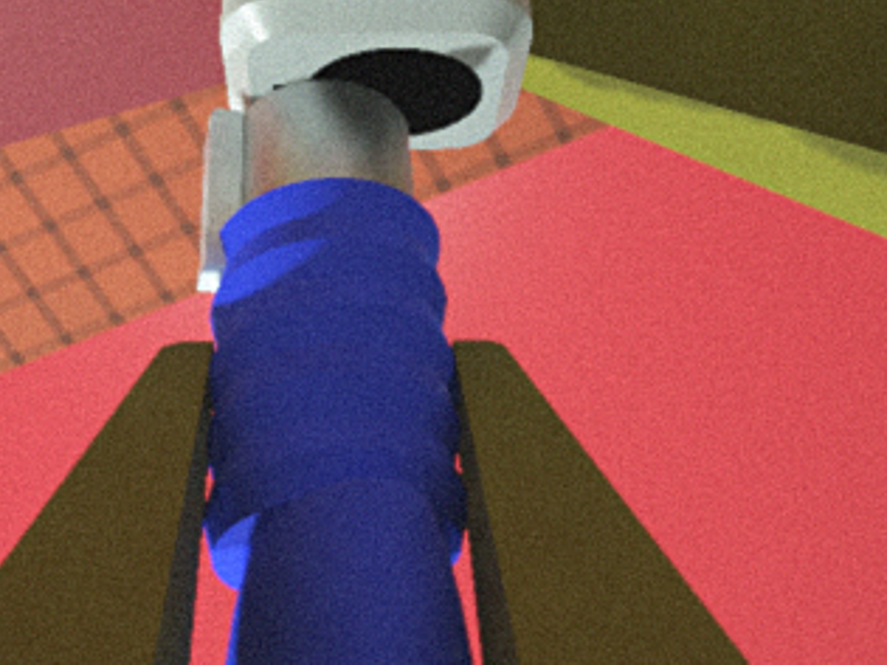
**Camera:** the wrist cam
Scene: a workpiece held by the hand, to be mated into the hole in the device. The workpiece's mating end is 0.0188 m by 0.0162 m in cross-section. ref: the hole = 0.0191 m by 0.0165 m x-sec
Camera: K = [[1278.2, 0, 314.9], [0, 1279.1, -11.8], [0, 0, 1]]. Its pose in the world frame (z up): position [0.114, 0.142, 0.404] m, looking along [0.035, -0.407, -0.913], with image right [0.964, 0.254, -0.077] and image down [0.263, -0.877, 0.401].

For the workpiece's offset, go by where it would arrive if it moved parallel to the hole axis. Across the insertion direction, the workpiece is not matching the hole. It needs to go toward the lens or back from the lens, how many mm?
Toward the lens, 4 mm.
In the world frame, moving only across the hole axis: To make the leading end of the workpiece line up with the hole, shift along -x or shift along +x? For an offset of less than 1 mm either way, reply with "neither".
+x
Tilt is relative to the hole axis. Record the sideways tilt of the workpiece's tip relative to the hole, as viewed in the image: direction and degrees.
Left, 2°
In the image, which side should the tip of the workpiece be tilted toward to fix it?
Right
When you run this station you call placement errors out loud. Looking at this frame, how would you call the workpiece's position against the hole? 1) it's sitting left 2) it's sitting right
1
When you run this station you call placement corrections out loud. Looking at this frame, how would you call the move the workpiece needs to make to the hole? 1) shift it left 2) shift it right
2
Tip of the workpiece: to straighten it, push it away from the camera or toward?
Toward
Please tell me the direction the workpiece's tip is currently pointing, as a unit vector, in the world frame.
[-0.19, 0.34, -0.92]
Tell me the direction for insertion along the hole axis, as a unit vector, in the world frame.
[-0.20, 0.49, -0.85]
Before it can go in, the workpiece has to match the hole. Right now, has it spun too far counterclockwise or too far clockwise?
clockwise
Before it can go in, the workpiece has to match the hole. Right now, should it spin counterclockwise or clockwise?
counterclockwise
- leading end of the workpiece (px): (321, 132)
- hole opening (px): (392, 95)
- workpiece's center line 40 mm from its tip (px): (337, 574)
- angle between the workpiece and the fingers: 25°
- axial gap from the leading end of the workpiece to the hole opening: 1 mm
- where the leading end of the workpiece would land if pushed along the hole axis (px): (321, 119)
